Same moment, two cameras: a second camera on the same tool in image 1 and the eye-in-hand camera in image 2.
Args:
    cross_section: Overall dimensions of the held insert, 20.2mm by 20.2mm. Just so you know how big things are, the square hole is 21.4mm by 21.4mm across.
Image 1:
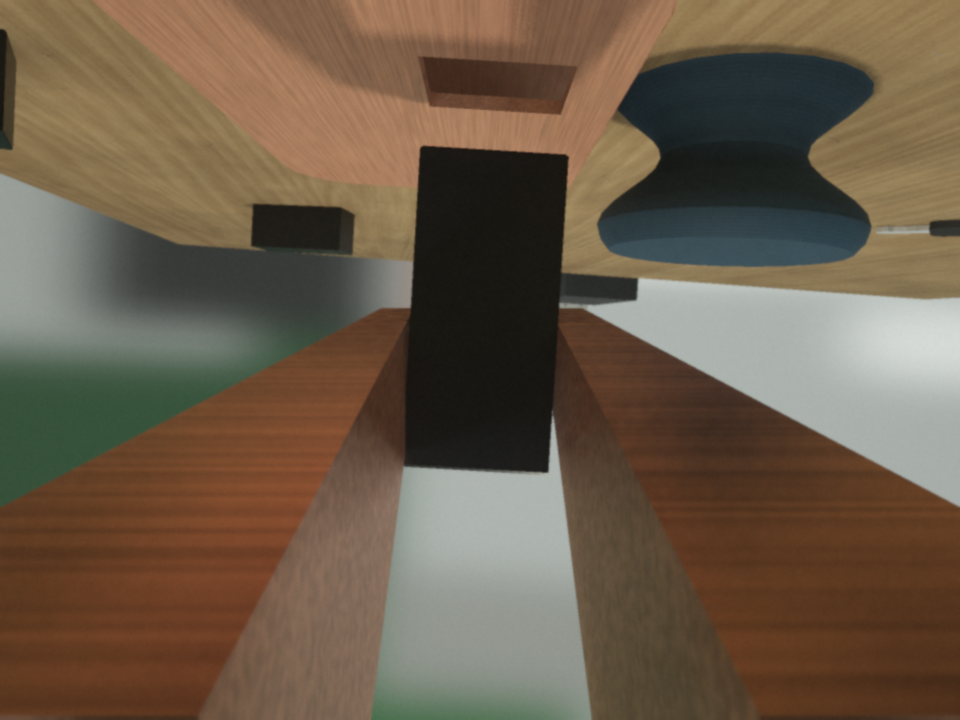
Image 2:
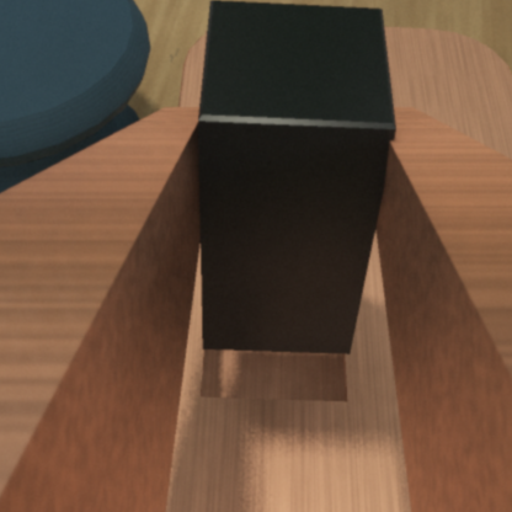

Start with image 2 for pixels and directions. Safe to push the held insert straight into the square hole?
Yes. It's lined up and straight, so push it straight in.
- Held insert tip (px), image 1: [493, 166]
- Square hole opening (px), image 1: [496, 88]
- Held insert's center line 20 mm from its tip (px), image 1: [485, 300]
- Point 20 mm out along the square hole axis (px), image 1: [487, 223]
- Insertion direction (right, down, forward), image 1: [0.06, -1.00, -0.03]
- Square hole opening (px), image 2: [275, 336]
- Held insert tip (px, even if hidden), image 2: [277, 292]
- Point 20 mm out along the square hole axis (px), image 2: [282, 256]
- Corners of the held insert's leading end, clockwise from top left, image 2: [213, 237], [341, 242], [346, 353], [205, 348]
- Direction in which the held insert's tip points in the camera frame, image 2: [-0.06, 0.68, 0.73]
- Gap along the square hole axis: 11 mm
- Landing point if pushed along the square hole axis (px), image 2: [273, 336]
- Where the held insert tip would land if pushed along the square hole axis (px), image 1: [498, 88]
